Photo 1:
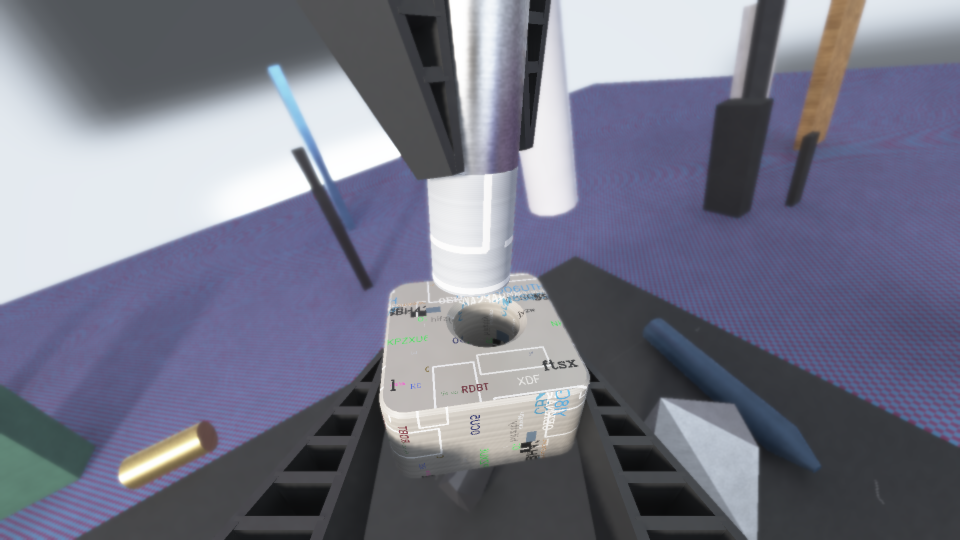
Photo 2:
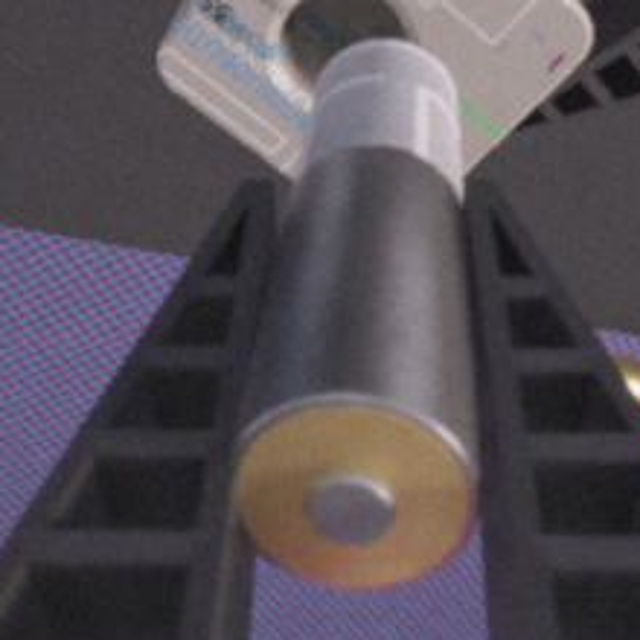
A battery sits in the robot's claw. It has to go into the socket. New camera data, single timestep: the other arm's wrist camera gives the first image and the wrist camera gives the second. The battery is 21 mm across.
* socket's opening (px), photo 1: (486, 318)
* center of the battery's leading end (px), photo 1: (471, 276)
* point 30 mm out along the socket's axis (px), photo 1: (487, 232)
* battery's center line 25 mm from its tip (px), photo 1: (472, 186)
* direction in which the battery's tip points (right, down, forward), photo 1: [-0.02, 0.87, 0.49]
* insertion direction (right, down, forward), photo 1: [0.00, 0.84, 0.54]
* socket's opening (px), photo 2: (342, 51)
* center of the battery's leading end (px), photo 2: (385, 103)
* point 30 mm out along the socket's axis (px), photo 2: (336, 138)
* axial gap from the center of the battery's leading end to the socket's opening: 19.4 mm
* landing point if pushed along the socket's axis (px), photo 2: (383, 50)
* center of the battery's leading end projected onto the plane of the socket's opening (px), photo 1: (472, 329)

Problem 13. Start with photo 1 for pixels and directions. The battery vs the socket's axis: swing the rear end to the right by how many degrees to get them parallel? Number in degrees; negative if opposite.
-1

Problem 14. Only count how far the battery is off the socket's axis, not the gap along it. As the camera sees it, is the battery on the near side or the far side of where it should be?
the near side

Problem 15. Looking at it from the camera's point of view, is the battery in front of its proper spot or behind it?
front

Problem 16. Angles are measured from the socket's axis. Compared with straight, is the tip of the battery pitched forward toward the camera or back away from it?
The tip is pitched forward toward the camera.

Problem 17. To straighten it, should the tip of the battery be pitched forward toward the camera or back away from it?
The tip should be pitched back away from the camera.
